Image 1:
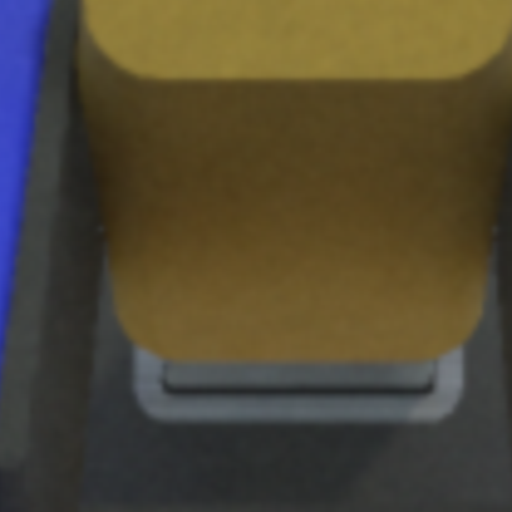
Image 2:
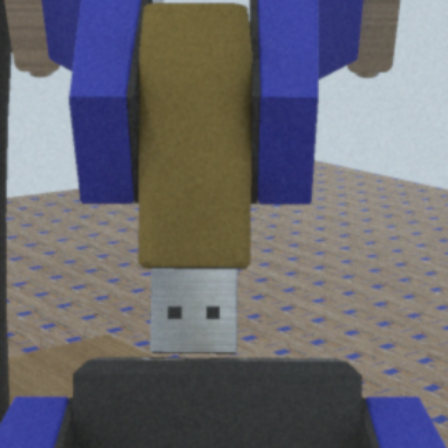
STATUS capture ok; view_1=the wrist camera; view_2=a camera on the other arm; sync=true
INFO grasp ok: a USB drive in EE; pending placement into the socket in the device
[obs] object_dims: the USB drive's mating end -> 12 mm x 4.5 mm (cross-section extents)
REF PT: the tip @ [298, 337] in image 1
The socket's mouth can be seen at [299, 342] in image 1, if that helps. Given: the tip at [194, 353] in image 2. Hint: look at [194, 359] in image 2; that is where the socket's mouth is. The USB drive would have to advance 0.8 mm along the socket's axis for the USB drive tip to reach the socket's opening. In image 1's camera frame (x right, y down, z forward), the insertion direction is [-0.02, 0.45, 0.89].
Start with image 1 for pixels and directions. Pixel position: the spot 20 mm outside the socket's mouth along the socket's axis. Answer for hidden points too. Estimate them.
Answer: [299, 213]
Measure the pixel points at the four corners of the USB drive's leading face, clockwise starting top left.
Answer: [167, 289], [430, 289], [431, 387], [165, 387]
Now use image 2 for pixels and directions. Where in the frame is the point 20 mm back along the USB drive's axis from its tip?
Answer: [195, 211]
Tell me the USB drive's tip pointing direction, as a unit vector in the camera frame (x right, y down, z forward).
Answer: [-0.01, 1.00, 0.01]
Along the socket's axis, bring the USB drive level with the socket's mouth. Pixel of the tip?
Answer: [194, 359]
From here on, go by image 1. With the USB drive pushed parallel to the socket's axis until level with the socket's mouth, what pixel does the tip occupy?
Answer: [298, 342]
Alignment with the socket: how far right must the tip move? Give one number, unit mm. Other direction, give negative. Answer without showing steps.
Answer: 0.0
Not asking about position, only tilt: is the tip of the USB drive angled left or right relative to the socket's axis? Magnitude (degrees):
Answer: 0°
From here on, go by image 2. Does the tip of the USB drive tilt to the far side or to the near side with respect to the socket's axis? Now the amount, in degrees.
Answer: 0°
